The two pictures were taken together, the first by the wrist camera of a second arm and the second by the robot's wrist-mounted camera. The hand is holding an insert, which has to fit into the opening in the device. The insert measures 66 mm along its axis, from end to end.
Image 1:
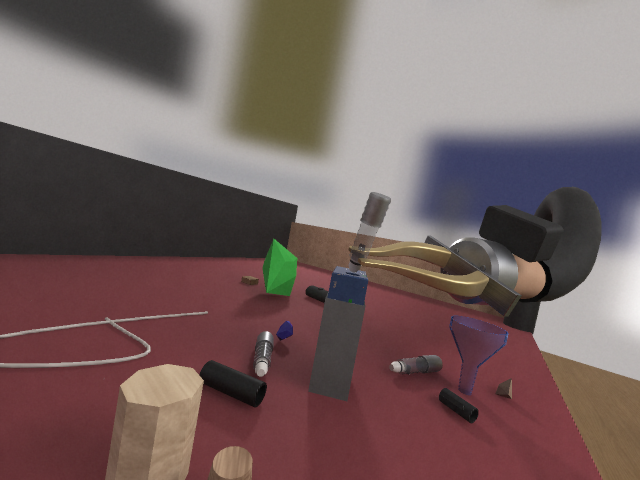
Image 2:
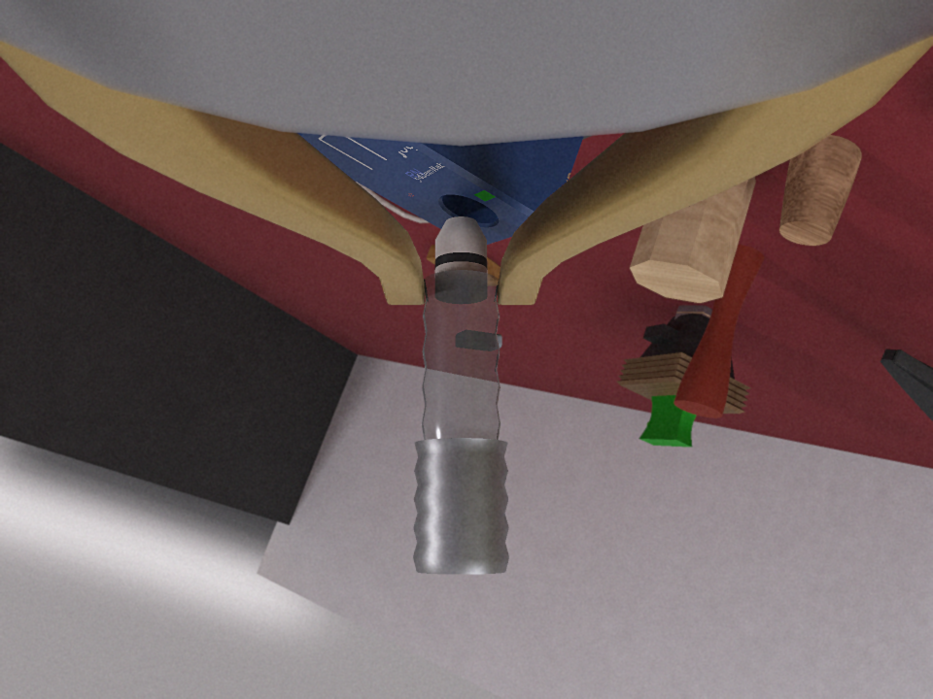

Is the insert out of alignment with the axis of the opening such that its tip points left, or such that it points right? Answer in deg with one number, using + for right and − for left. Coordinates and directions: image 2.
-20
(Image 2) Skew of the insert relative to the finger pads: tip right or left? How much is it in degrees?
0 degrees
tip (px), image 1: (352,270)
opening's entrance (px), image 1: (352,274)
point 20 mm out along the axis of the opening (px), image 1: (357,250)
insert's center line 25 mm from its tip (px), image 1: (362,244)
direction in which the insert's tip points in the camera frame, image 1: [-0.28, 0.89, 0.35]
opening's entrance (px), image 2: (468,211)
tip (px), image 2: (461,222)
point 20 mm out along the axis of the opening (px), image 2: (433,302)
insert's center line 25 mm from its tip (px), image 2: (461,346)
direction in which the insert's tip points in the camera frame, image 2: [0.00, -0.97, 0.23]
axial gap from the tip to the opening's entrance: 2.7 mm
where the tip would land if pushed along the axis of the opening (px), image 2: (465,210)
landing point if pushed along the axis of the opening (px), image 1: (352,273)
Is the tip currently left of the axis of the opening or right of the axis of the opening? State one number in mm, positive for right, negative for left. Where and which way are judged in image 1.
-0.3
